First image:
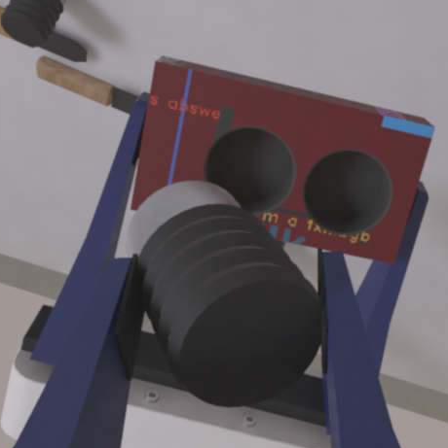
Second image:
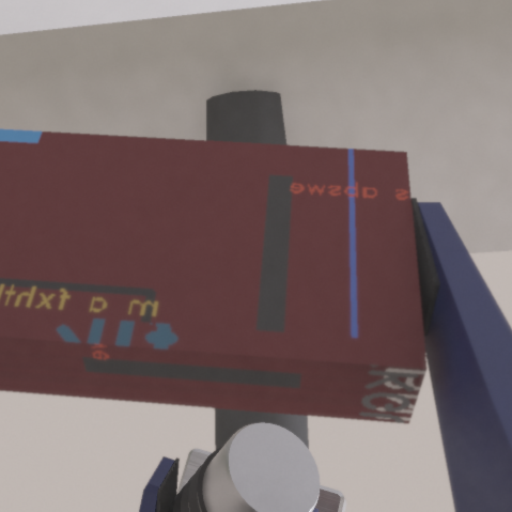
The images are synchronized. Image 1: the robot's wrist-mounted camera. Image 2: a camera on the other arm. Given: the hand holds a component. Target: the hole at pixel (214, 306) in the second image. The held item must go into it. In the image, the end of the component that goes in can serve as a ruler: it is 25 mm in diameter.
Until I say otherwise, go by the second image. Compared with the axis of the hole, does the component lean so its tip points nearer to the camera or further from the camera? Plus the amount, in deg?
further, 4°
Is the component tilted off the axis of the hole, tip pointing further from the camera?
yes
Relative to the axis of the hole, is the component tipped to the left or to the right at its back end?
left
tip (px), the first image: [185, 233]
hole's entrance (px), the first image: [250, 171]
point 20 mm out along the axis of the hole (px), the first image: [248, 190]
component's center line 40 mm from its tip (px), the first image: [253, 345]
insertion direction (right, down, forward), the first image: [-0.06, -0.34, 0.94]
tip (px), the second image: [274, 469]
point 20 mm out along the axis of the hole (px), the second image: [217, 367]
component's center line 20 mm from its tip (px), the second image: [240, 505]
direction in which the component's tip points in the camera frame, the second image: [0.40, -0.67, -0.63]
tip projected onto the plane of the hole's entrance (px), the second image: [286, 307]
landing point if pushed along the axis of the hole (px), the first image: [209, 159]
